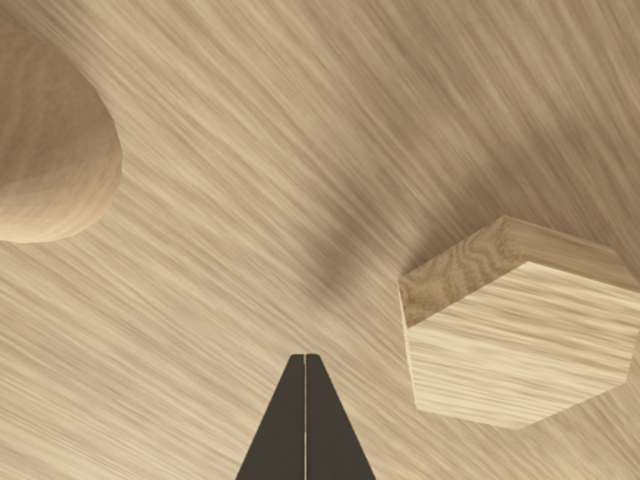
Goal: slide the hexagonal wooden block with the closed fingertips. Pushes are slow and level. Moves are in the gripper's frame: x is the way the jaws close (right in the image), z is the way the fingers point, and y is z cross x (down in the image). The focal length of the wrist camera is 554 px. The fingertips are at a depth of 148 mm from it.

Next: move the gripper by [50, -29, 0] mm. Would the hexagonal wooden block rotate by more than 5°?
Yes

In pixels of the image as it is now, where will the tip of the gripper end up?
[516, 275]

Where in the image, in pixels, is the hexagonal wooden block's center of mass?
[511, 331]
